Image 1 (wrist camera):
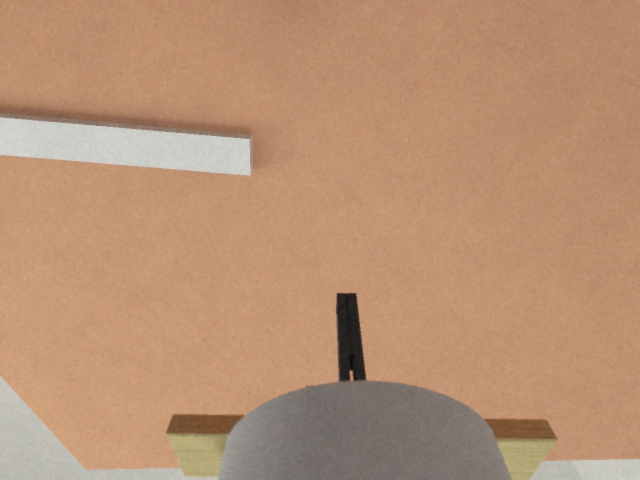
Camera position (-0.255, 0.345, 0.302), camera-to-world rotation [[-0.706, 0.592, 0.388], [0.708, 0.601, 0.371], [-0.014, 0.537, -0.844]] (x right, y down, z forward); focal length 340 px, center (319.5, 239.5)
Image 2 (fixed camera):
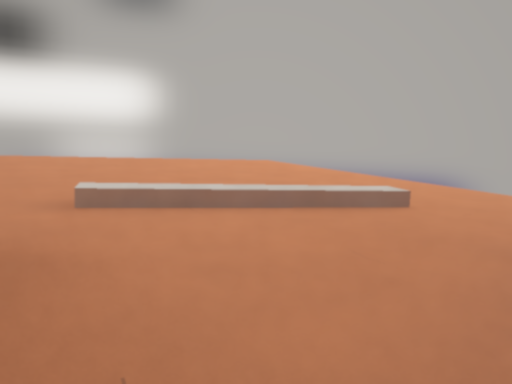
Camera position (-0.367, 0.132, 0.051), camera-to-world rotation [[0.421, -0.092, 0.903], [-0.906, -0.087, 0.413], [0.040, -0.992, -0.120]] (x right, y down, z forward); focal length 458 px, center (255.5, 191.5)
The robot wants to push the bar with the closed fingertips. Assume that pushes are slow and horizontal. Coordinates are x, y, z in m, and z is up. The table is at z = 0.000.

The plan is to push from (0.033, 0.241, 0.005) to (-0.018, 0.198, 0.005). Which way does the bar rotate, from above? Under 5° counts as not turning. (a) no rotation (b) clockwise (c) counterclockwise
b
